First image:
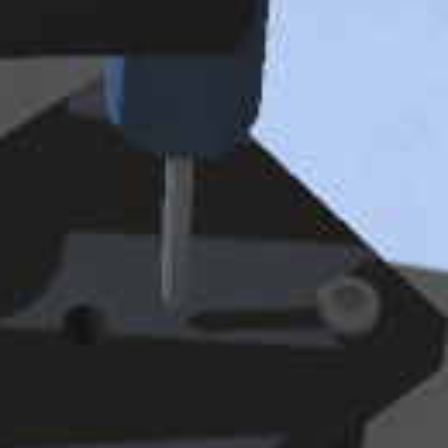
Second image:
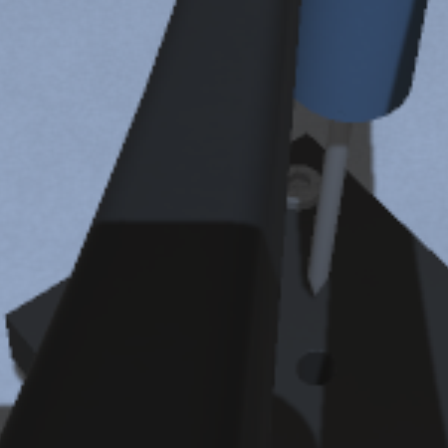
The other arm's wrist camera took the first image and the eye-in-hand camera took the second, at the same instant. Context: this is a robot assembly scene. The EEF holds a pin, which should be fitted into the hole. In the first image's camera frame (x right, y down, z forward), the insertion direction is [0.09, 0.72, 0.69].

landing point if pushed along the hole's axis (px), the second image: (314, 305)
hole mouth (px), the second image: (316, 367)
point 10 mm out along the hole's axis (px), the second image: (319, 301)
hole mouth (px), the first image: (86, 324)
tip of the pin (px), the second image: (315, 293)
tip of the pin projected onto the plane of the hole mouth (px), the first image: (173, 324)
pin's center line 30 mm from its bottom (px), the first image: (182, 92)
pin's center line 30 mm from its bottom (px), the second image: (348, 71)
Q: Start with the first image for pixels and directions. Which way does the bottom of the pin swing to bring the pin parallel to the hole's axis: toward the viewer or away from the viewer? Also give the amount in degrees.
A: toward, 4°
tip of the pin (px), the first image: (173, 311)
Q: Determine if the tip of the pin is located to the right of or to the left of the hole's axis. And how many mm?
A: right, 6.8 mm
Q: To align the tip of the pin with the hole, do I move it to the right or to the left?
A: left
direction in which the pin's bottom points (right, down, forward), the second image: [-0.13, 0.77, 0.63]
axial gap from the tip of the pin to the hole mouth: 1.8 mm
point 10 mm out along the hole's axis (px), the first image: (84, 250)
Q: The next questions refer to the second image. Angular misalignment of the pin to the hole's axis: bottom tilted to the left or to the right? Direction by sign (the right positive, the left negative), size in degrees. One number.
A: -4
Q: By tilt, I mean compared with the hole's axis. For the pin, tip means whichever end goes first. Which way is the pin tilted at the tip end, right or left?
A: Left
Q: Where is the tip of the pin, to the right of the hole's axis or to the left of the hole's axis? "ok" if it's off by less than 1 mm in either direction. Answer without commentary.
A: ok
